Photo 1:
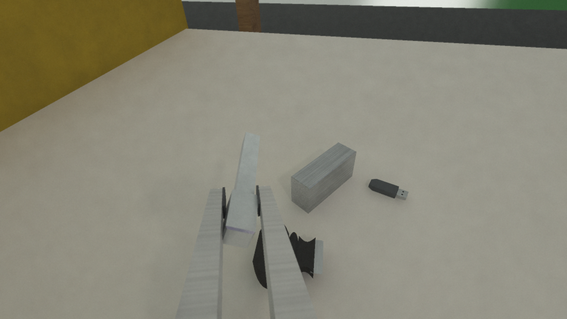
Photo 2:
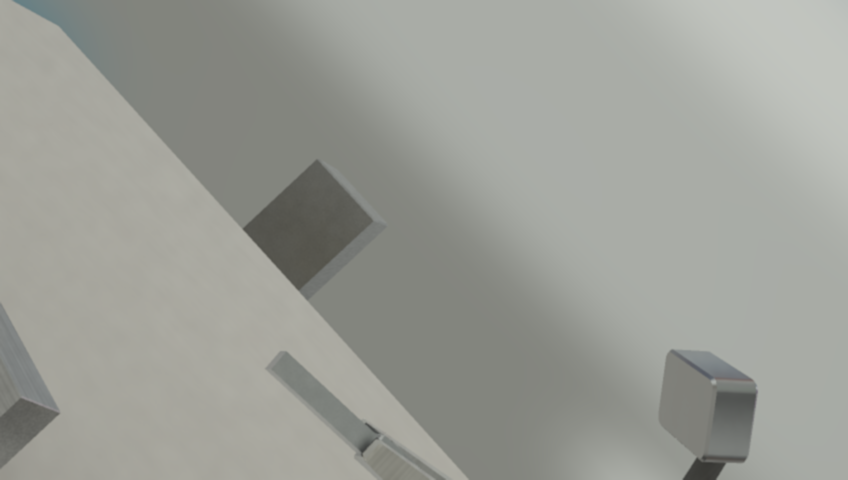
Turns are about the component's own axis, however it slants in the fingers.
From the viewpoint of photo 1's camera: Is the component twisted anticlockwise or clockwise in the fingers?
Clockwise
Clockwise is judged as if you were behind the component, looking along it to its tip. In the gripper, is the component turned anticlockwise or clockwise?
Clockwise
